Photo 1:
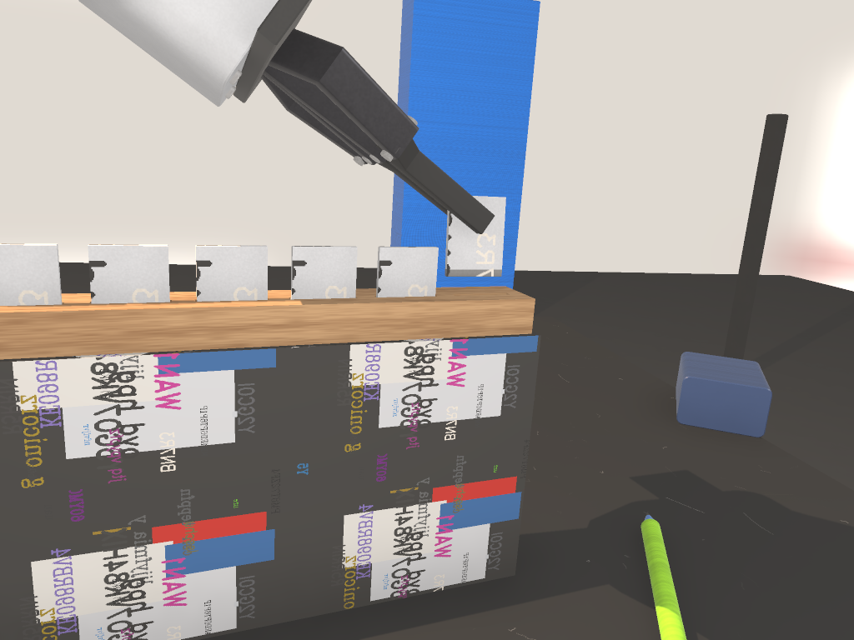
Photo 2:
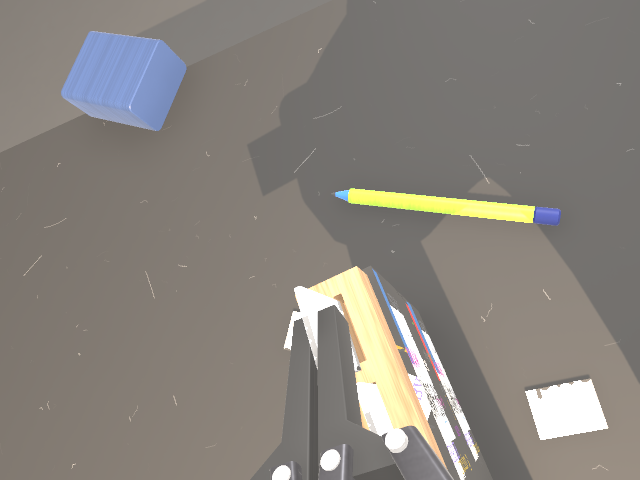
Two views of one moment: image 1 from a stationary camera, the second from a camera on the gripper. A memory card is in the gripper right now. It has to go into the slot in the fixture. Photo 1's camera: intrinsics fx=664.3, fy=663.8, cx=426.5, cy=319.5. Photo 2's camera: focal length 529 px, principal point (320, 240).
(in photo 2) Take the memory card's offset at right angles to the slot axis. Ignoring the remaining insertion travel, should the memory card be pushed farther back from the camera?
Yes.
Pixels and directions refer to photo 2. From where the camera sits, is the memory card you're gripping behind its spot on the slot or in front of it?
In front
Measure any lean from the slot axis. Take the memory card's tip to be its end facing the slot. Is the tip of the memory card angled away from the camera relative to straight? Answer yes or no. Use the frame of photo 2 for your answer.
no
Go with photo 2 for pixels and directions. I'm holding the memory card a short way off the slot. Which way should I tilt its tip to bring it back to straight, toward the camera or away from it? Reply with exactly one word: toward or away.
away
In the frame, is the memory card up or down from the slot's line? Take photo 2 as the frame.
It's down from the line in the frame.
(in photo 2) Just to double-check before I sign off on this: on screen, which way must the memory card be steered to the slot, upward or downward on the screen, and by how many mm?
Upward, 2.9 mm
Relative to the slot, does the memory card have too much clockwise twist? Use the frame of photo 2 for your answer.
Yes.
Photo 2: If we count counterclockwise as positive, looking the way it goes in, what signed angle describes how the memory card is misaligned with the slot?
-3°
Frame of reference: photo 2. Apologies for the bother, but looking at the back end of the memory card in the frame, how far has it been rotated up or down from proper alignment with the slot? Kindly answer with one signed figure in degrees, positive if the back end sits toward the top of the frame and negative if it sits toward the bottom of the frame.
-3°
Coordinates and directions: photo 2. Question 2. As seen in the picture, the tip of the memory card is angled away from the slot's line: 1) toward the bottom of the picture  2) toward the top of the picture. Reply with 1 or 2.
2
